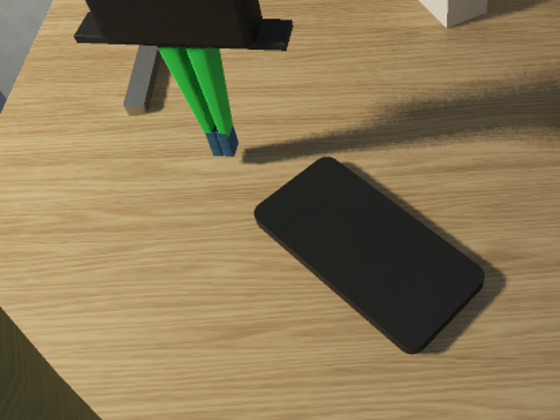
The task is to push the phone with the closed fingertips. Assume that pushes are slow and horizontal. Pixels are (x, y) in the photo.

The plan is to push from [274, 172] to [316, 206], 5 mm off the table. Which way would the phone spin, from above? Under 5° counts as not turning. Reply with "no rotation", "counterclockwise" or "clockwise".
no rotation

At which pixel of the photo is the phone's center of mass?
[365, 245]

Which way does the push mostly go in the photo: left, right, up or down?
right
